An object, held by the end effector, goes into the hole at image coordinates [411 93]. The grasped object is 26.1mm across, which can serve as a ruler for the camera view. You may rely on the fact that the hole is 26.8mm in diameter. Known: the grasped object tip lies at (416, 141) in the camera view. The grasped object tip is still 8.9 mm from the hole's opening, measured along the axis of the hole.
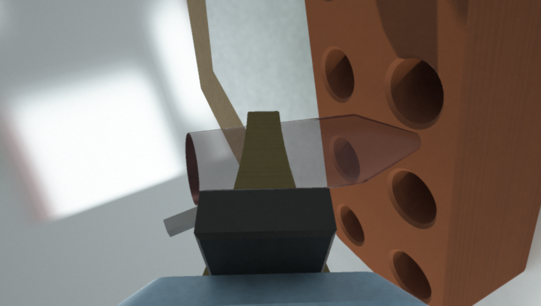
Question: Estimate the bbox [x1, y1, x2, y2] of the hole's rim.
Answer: [387, 59, 440, 125]

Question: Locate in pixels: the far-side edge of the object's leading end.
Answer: (411, 142)

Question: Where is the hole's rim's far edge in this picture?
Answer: (390, 103)

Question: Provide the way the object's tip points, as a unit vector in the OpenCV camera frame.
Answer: [0.99, -0.12, 0.09]

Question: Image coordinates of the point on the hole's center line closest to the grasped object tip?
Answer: (393, 99)

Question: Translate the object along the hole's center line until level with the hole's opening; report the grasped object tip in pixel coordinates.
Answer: (433, 134)

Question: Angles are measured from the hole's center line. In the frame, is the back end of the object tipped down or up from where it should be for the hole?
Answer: up

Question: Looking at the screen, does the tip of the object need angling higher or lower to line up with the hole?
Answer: Higher

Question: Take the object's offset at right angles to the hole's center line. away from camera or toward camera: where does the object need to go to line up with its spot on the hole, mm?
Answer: away from camera, 2.5 mm

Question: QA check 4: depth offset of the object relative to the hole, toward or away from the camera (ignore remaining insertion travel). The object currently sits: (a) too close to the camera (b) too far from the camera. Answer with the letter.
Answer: a

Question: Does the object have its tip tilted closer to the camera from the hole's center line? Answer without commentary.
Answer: Yes
